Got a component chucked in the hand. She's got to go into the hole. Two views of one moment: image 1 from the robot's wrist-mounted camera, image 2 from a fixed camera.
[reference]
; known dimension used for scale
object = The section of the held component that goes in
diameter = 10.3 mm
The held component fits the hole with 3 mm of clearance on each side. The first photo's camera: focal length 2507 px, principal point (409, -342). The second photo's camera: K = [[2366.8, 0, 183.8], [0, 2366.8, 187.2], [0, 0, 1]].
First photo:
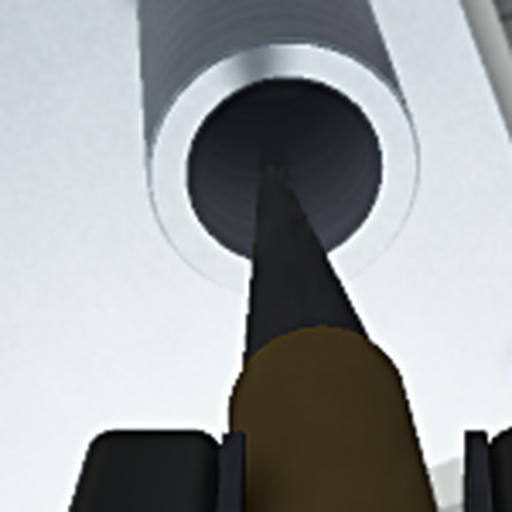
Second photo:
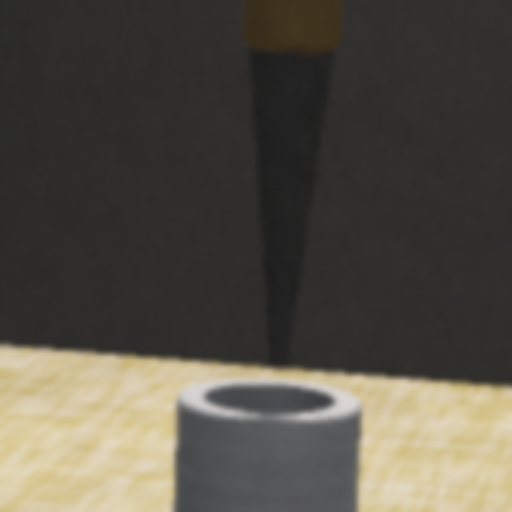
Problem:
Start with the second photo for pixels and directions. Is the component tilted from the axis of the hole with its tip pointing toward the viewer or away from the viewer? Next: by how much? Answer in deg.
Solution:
Toward, 1.1 deg
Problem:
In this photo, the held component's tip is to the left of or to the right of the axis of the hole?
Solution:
Right
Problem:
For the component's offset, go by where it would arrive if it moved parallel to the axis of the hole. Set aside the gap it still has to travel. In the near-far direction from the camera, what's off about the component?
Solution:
It's too near the camera.
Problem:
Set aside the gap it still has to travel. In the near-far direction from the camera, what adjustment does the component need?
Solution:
Move it farther from the camera.
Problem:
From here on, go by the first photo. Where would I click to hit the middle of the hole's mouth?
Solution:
(284, 171)
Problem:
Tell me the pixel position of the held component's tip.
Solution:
(272, 177)
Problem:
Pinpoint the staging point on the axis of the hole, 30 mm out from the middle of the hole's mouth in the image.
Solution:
(316, 325)
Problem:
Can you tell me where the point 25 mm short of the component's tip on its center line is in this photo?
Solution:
(298, 312)
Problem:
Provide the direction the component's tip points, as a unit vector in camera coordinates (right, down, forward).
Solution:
[-0.13, -0.18, 0.97]
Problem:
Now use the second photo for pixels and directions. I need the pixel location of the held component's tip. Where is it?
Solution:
(279, 368)
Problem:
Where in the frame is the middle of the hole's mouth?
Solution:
(269, 398)
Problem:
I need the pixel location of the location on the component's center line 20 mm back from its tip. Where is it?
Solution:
(285, 205)
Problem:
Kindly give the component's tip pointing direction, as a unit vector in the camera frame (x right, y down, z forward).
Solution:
[-0.03, 0.99, 0.12]
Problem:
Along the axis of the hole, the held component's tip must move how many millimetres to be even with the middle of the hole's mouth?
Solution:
4 mm
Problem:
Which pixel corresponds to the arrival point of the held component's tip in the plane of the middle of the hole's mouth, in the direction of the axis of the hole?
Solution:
(277, 401)
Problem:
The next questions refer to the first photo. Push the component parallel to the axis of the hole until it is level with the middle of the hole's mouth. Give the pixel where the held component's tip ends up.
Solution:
(268, 158)
